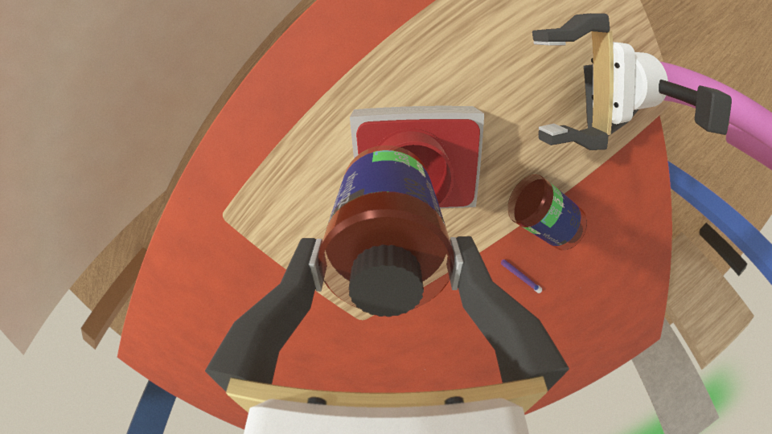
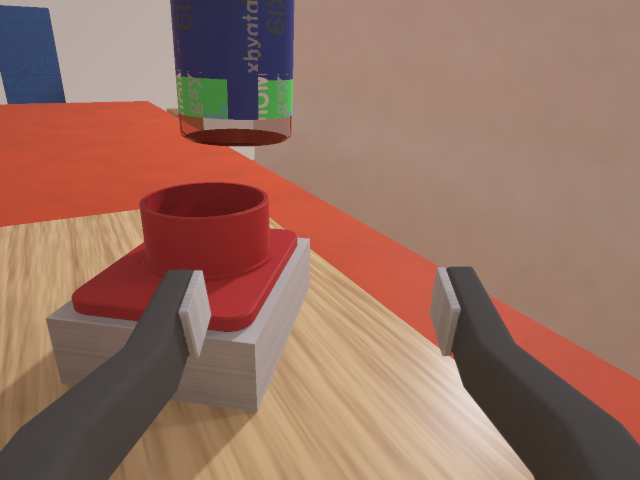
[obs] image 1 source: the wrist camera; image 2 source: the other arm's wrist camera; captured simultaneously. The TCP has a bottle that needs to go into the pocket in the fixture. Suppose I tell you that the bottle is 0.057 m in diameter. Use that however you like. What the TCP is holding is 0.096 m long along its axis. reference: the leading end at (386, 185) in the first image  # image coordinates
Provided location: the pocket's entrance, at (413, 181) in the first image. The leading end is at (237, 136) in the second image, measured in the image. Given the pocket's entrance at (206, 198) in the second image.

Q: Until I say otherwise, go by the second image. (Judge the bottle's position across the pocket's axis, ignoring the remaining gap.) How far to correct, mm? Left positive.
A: 17.6 mm
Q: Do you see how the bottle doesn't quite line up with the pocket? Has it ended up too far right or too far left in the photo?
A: It's ended up too far right.
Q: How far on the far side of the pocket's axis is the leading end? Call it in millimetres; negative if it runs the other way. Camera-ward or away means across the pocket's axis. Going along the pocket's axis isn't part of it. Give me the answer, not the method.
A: +14.2
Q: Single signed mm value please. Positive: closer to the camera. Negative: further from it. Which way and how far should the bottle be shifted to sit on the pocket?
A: 14.2
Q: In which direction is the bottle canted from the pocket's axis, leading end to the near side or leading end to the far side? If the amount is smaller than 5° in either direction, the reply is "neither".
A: neither
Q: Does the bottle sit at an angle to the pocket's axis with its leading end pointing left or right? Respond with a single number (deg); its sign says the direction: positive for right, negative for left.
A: -1
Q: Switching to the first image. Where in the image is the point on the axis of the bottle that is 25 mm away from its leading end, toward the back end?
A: (386, 204)
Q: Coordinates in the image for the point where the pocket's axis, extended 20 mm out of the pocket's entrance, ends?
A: (415, 193)
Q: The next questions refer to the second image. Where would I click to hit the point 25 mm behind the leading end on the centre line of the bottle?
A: (235, 86)
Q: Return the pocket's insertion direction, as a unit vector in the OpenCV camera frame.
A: [-0.02, 0.93, 0.38]
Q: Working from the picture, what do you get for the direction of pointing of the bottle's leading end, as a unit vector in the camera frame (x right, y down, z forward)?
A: [-0.04, 0.92, 0.38]
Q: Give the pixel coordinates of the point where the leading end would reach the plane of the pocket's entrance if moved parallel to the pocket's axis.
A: (239, 189)
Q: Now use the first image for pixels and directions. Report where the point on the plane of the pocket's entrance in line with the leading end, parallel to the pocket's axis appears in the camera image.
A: (386, 169)
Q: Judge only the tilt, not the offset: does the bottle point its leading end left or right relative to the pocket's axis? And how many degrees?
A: 0°
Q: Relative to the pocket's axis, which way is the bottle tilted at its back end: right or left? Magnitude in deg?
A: 0°
